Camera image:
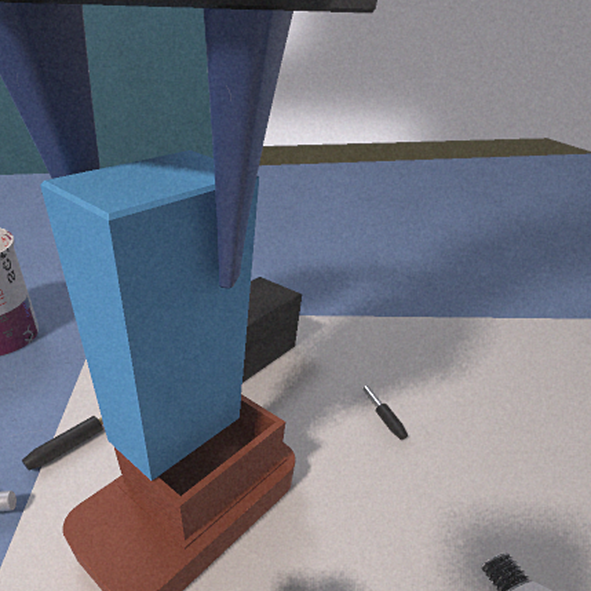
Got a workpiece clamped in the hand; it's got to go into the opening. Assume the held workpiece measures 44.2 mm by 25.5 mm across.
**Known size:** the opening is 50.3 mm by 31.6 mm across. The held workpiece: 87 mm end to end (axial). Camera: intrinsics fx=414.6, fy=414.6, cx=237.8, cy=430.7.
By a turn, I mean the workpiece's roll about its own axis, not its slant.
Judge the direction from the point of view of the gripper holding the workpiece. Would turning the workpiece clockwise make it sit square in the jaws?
No
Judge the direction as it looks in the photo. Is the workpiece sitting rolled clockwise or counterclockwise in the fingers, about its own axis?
Clockwise
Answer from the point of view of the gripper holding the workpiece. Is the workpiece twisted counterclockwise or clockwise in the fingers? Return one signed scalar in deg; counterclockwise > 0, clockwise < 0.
-29
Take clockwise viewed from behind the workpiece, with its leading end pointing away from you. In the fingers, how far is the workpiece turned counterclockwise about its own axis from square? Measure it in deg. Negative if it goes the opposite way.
-29
